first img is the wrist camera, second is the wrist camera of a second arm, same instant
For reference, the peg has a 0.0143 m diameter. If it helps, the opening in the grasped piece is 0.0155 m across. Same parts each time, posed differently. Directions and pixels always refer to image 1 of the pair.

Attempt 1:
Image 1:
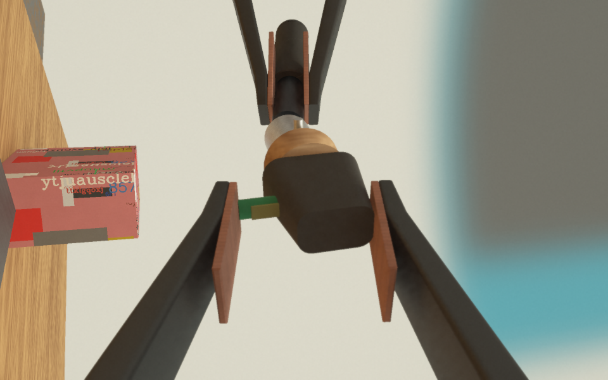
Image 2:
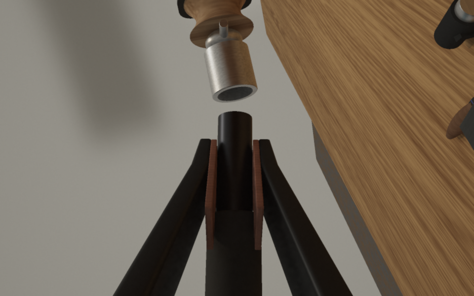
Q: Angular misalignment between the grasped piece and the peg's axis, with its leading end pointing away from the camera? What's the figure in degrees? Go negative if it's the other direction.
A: 7.7
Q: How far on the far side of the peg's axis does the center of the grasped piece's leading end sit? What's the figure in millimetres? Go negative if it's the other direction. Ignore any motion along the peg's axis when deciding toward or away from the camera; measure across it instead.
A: -0.3

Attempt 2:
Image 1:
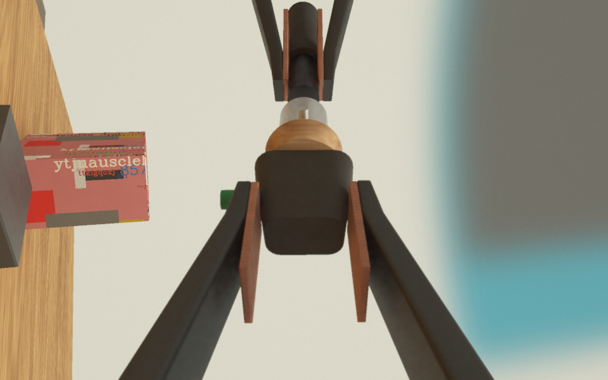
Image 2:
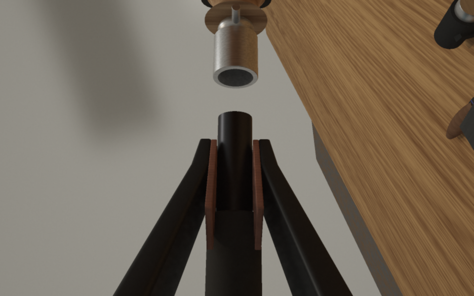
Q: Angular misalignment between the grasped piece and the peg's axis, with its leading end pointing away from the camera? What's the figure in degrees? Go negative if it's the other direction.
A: 0.0
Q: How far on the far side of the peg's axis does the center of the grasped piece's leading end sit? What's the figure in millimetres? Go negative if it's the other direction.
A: 0.0

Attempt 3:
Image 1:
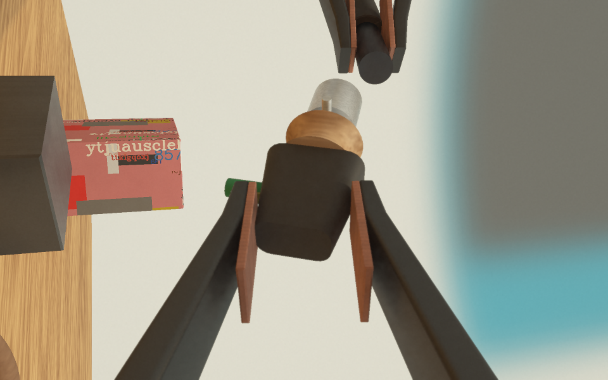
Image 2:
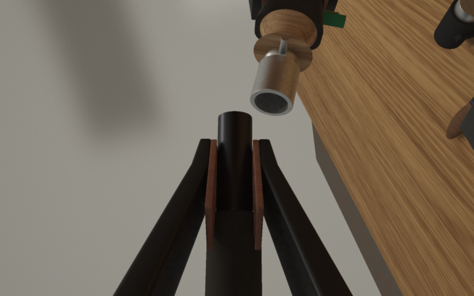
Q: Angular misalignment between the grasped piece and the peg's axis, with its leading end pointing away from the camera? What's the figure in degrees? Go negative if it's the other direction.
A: -5.5
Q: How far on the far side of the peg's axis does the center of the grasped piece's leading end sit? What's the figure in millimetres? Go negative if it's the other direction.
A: 4.5

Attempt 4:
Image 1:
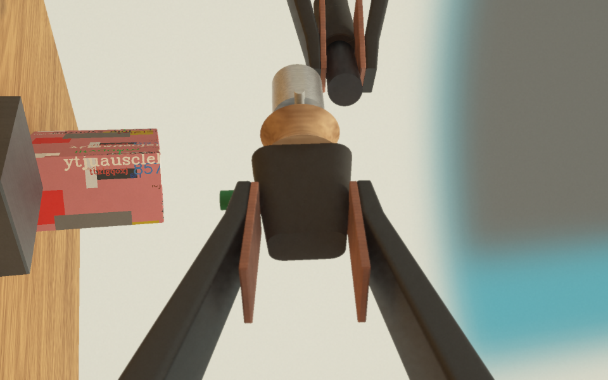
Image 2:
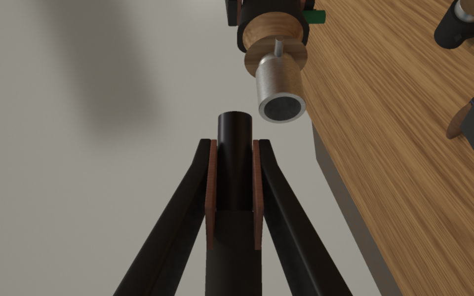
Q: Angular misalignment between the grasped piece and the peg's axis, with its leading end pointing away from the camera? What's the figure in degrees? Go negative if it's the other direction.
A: -15.3
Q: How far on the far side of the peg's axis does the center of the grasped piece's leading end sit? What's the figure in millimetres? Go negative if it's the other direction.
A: -5.4

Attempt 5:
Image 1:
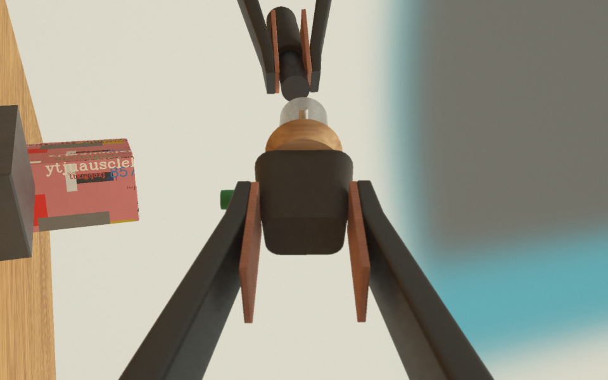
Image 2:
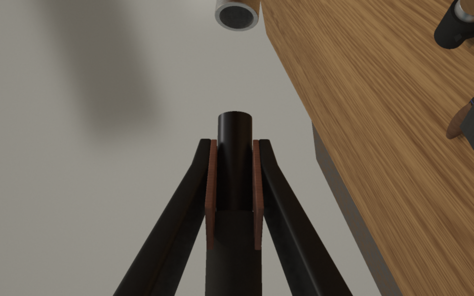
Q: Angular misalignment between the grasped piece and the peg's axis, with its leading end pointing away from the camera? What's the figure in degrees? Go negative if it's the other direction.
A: -0.6
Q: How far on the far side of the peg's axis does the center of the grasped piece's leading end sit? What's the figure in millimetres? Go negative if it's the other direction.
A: -5.2
